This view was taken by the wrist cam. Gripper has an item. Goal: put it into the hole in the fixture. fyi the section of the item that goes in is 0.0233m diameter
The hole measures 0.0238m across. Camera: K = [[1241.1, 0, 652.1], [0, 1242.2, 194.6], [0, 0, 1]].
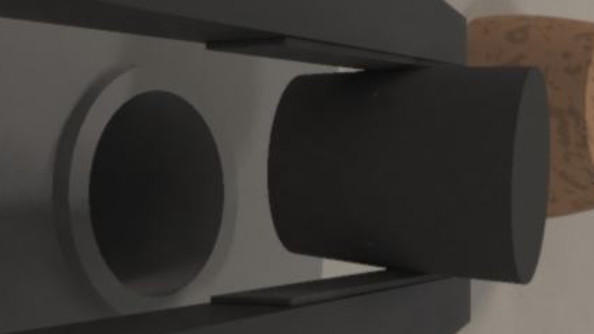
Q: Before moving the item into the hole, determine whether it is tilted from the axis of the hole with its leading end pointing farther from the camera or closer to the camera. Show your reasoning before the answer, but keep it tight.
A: If it were straight, the item would be seen about 58° from end-on
It's seen about 70° from end-on
Its back end leans 70 - 58 = 12° farther from the camera, so its leading end points closer to the camera
Answer: closer
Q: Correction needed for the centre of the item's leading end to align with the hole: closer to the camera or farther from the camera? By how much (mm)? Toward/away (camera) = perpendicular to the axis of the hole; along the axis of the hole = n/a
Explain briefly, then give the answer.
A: Leading end at [301, 164], hole at [161, 193]
Gap along the axis ≈ 15.6 mm
Pushed straight in, it lands at [184, 164]
Its miss has a component of 23.1 px farther from the camera
Scale that way ≈ 5.52 px/mm
Offset = 23.1 / 5.52 = 4.2 mm
Answer: 4.2 mm closer
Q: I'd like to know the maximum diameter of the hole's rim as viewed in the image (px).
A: 207
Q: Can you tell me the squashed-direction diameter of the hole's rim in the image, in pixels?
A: 135
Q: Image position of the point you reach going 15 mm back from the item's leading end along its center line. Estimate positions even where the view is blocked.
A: [430, 170]
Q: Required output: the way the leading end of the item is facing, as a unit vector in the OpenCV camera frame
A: [-1.00, -0.05, 0.07]
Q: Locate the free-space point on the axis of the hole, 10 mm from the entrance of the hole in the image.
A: [237, 194]
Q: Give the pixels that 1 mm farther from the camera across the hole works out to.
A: 5.7
